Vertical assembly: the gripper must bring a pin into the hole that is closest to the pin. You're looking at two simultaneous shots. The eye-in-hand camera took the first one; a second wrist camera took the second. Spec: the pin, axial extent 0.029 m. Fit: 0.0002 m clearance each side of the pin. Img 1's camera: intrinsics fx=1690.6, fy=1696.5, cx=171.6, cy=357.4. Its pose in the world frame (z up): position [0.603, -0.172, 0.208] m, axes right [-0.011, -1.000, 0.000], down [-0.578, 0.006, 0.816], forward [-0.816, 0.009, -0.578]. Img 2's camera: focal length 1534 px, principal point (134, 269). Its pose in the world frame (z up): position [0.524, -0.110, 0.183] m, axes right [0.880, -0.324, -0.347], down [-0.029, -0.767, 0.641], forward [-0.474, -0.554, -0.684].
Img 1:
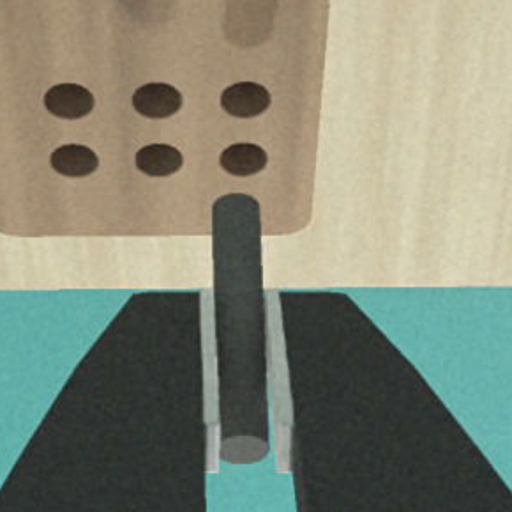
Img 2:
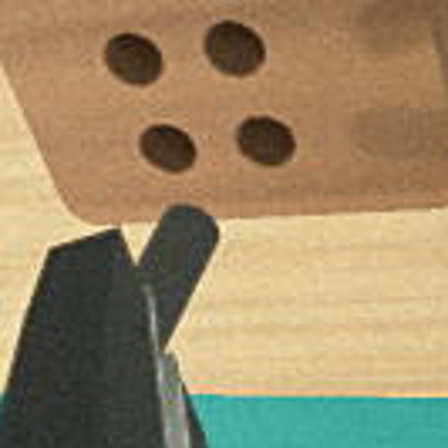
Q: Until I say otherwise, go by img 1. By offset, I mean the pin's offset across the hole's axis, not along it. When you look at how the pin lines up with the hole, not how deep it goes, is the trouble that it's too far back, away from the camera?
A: Yes

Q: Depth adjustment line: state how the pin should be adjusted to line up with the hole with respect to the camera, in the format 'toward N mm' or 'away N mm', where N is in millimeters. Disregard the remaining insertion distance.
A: toward 1.9 mm
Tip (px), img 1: (235, 208)
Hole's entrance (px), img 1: (245, 100)
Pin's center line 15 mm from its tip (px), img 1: (239, 326)
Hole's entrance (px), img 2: (265, 142)
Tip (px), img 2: (190, 228)
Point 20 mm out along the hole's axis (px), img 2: (190, 293)
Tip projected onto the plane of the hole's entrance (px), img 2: (240, 131)
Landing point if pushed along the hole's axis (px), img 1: (233, 113)
